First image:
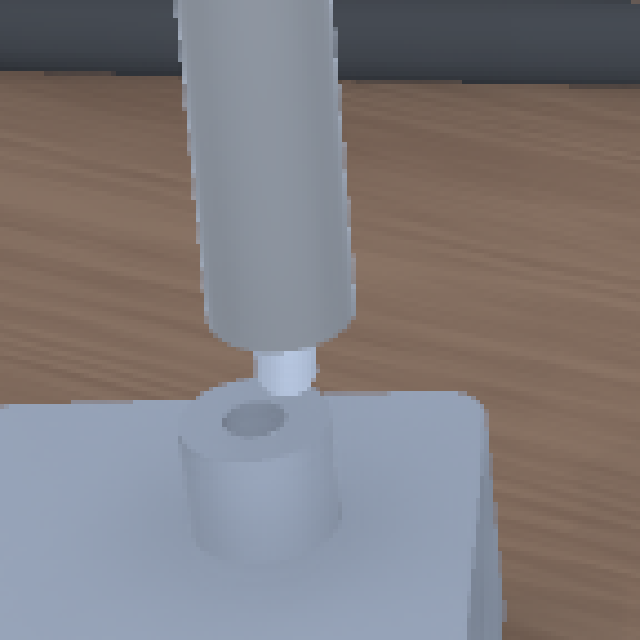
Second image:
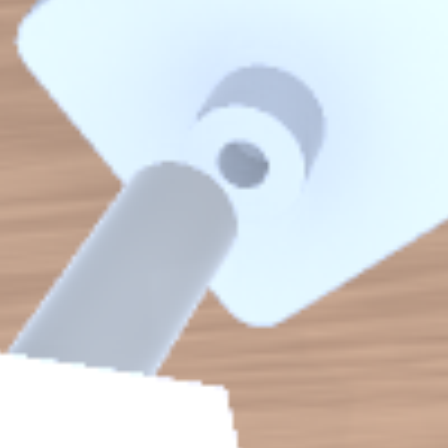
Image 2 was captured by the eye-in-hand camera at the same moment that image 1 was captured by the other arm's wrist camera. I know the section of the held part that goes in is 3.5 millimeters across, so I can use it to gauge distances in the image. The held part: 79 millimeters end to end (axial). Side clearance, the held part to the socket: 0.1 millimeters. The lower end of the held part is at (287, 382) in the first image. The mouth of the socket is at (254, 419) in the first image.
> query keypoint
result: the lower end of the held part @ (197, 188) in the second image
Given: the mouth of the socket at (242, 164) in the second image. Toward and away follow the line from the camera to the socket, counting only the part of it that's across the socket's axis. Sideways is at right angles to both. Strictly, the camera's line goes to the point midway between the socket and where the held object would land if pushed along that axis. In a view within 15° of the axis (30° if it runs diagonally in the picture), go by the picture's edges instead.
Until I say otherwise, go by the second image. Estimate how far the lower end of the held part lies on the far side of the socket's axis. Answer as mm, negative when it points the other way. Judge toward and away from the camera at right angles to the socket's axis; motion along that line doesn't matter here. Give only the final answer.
1.7

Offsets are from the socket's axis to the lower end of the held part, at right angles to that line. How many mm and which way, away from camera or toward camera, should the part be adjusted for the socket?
1.7 mm toward the camera.

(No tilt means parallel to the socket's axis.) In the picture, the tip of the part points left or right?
right

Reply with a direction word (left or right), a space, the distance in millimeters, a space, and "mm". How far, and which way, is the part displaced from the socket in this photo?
left 2.0 mm

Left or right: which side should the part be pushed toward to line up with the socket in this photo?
right

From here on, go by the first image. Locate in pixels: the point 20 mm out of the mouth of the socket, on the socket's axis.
(218, 117)

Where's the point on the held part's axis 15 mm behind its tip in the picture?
(267, 158)

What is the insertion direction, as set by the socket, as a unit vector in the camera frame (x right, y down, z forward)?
[0.08, 0.91, 0.41]

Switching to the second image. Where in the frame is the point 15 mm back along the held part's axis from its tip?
(133, 285)

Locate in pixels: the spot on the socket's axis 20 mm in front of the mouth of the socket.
(172, 297)

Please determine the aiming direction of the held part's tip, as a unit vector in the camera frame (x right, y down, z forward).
[0.25, -0.56, 0.79]

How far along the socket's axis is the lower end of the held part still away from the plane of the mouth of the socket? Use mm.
3.1 mm

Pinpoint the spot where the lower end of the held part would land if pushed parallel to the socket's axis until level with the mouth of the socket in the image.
(208, 168)

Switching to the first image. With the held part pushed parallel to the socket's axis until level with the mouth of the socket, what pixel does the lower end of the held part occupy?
(292, 428)

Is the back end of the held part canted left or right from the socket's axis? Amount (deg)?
1° right

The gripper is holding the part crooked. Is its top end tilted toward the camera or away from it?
toward

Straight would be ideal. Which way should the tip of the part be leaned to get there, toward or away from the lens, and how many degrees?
Toward the lens, 2°
